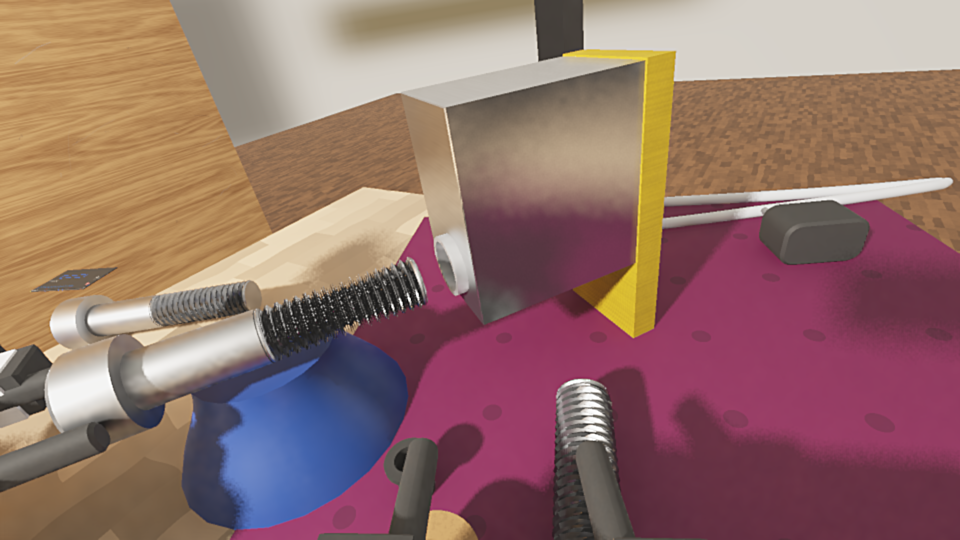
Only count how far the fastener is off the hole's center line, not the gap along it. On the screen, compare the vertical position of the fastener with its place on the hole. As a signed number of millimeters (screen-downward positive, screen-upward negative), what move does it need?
-2 mm
